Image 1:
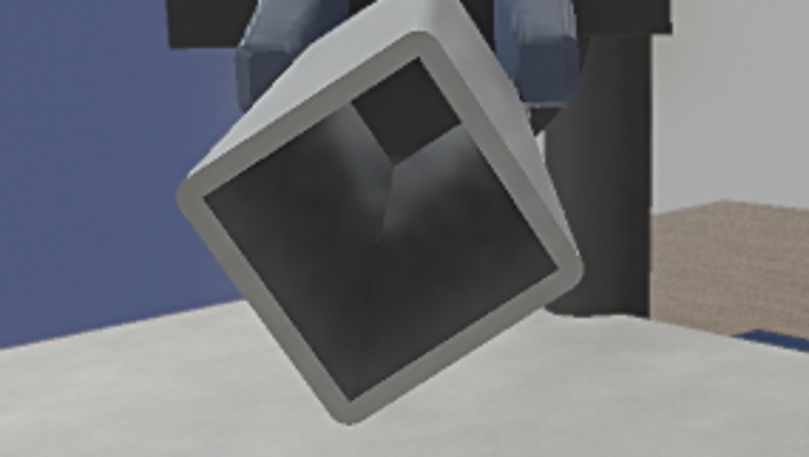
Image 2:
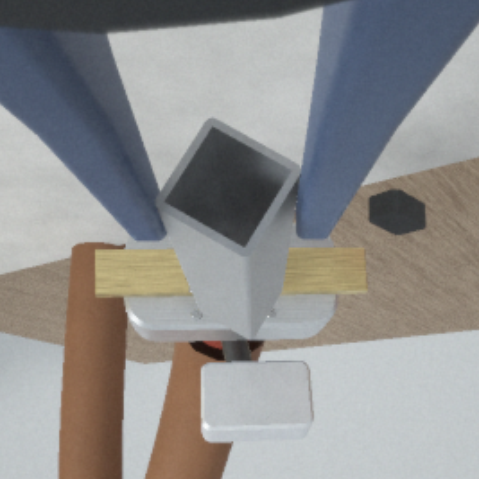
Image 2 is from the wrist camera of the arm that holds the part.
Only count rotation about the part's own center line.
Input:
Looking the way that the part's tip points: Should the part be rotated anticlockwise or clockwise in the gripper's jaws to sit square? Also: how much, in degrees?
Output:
31° anticlockwise
